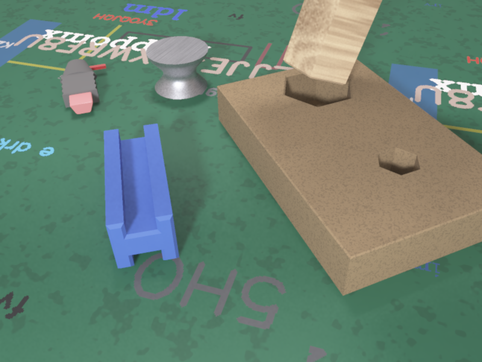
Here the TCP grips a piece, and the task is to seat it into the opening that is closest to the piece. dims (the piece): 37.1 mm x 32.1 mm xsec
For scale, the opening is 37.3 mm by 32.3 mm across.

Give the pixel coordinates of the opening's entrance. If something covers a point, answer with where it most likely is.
[317, 86]
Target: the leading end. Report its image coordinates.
[316, 68]
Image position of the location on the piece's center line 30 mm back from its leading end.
[339, 9]
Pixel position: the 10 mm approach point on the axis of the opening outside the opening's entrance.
[319, 68]
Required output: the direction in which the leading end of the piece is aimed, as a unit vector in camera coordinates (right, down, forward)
[-0.29, 0.80, 0.52]
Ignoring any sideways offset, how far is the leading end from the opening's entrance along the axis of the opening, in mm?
8.8 mm
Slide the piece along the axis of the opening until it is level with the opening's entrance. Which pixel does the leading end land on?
[314, 84]
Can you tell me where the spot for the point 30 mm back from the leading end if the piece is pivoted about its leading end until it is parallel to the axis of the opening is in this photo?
[321, 9]
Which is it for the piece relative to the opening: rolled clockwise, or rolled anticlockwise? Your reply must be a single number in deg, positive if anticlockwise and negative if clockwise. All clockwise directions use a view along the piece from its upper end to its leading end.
-11
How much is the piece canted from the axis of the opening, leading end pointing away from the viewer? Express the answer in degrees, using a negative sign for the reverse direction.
-11
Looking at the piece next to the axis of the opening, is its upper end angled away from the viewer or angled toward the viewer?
Away
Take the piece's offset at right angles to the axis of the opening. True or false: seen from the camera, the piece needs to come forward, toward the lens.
True
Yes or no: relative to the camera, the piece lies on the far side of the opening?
Yes
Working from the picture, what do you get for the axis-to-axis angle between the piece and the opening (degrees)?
19°
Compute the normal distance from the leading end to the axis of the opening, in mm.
2.4 mm
